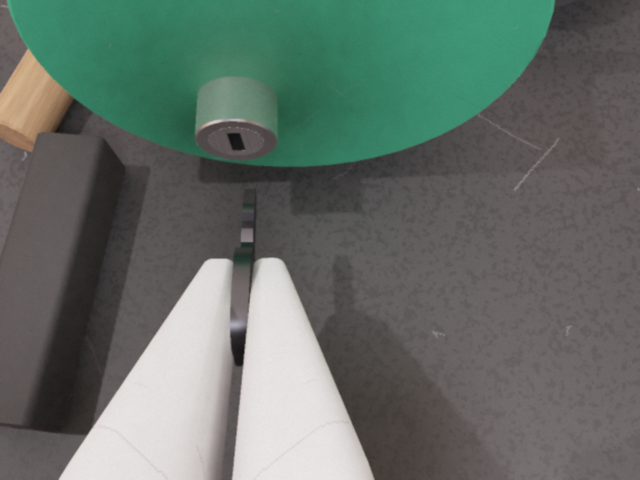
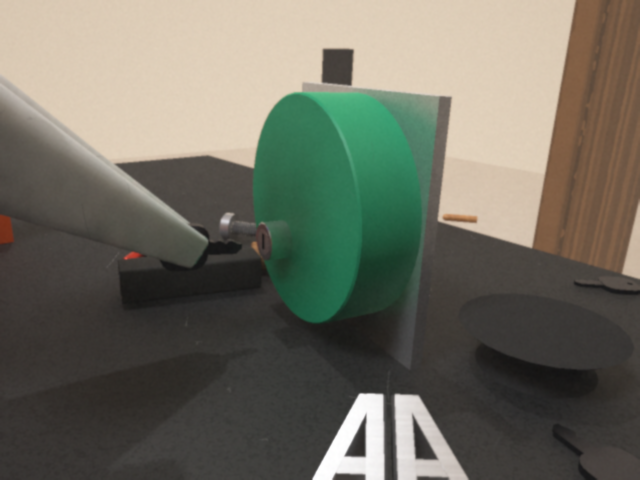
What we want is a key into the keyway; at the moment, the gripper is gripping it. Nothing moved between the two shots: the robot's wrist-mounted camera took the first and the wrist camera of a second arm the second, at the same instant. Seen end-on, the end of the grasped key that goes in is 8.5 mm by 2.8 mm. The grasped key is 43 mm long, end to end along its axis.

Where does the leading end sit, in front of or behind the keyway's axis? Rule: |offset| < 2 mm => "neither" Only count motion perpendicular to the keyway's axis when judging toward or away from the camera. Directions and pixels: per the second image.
In front

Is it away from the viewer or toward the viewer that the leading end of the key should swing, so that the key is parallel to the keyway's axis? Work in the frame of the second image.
Toward

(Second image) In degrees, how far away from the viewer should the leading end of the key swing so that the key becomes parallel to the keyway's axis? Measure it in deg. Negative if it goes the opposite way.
-1.7

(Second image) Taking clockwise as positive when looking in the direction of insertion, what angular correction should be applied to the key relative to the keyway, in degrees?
-4.6°

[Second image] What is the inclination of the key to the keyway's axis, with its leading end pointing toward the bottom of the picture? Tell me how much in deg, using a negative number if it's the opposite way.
5.4

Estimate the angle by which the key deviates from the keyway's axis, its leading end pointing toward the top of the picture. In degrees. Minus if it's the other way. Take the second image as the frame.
-5.4

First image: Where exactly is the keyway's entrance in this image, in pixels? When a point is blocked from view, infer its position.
[236, 141]

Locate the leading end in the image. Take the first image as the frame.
[250, 191]

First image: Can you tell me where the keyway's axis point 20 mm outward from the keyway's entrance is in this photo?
[233, 212]

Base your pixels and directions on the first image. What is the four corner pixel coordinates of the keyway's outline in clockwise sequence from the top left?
[226, 133], [239, 132], [245, 150], [232, 150]

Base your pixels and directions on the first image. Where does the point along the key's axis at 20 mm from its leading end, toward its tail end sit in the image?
[247, 264]

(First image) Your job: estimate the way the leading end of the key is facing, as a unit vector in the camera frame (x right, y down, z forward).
[-0.01, -0.90, 0.44]

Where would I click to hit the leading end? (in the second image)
[241, 245]

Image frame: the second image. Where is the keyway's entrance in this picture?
[263, 241]

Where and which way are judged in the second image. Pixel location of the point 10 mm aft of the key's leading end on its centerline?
[223, 246]

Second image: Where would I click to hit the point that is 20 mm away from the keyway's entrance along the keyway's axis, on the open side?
[229, 246]

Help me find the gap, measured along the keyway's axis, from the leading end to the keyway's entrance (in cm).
1.49

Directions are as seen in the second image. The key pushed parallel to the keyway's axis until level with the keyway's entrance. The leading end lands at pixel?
[266, 242]

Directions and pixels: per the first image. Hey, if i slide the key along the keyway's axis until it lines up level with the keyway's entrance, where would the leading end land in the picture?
[251, 139]
